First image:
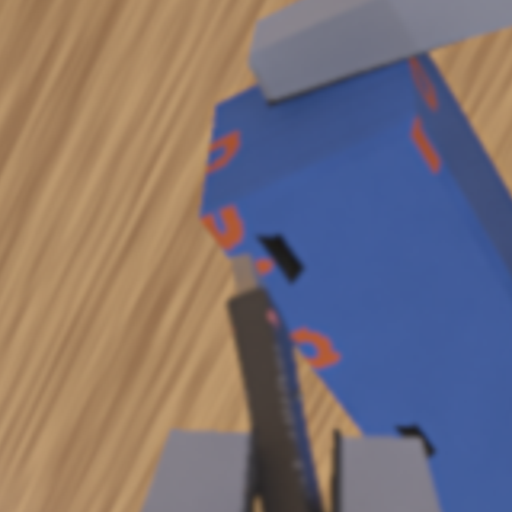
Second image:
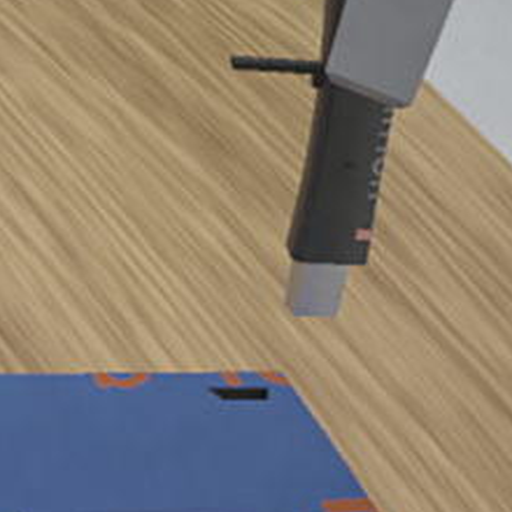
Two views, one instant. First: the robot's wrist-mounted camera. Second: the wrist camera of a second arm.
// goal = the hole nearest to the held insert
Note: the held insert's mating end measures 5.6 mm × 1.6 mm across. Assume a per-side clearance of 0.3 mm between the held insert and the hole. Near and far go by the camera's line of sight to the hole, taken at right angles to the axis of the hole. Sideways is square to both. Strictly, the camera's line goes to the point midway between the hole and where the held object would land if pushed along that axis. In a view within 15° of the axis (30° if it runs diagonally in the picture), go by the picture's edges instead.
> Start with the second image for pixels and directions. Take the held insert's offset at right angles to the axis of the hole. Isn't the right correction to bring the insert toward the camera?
Yes
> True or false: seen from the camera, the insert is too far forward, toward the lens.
False
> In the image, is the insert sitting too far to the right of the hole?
Yes
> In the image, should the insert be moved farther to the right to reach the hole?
No
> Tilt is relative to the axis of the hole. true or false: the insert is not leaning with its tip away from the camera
false
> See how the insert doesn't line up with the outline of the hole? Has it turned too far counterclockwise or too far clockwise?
clockwise
